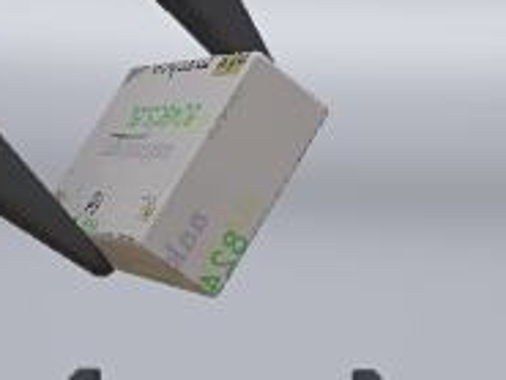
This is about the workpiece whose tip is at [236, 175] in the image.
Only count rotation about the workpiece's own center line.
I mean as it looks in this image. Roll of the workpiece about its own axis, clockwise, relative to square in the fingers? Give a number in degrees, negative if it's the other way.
-18
